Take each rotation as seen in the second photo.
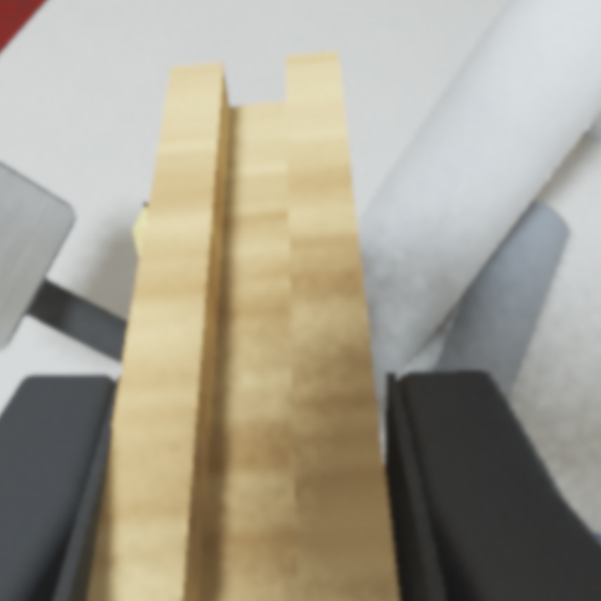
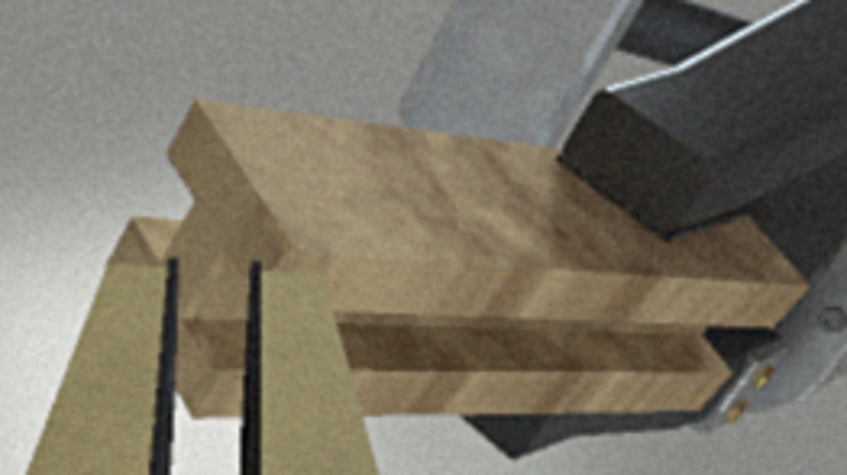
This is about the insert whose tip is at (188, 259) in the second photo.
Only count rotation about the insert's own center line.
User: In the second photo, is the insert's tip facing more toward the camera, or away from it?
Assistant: Toward
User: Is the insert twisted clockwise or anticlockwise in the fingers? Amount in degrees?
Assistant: 6° clockwise
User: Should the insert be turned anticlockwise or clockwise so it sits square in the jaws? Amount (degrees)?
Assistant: 6° anticlockwise
